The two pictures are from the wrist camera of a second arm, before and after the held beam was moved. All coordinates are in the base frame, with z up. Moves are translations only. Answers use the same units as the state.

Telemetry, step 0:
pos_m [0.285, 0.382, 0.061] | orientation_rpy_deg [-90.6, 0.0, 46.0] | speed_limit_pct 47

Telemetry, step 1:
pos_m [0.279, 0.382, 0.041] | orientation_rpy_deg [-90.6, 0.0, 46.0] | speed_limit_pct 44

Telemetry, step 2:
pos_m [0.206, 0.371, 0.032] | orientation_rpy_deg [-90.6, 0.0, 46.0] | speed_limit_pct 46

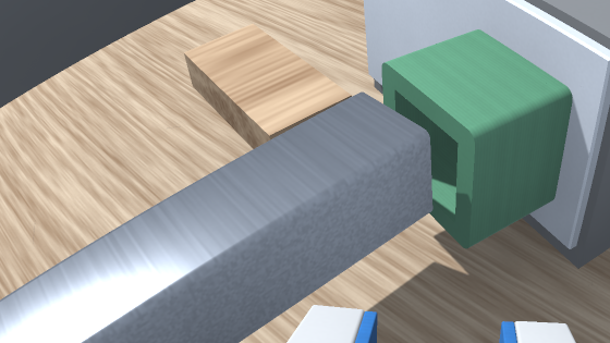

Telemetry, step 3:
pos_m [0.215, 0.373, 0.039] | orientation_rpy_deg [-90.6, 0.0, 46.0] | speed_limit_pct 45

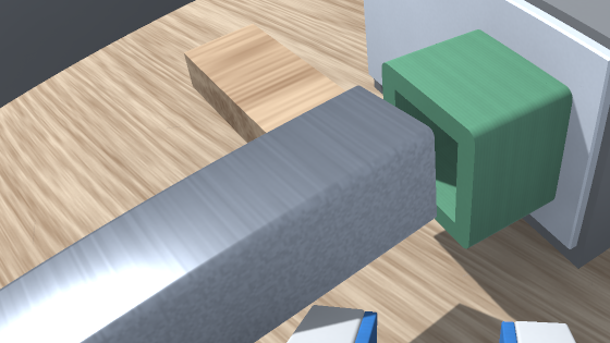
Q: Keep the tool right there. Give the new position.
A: [0.215, 0.373, 0.039]
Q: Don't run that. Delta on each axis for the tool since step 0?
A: [-0.070, -0.009, -0.022]
